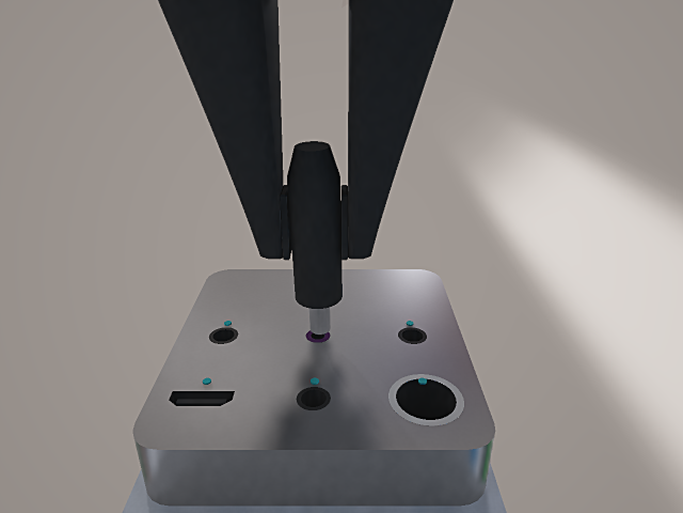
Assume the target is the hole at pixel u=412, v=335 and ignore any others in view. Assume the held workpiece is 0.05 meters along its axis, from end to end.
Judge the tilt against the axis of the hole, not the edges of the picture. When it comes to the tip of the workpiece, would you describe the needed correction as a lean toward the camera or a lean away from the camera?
Toward
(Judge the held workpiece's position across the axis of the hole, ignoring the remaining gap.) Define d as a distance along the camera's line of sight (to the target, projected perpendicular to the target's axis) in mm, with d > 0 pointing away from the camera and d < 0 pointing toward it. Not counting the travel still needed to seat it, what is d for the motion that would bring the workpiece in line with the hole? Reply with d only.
1.7
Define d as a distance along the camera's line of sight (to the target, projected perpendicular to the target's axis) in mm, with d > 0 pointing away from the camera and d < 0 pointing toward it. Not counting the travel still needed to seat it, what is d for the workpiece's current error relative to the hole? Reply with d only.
-1.7
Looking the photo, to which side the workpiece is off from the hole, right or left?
Left
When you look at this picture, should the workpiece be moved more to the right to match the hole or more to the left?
right
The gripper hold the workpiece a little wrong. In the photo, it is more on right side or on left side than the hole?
Left side
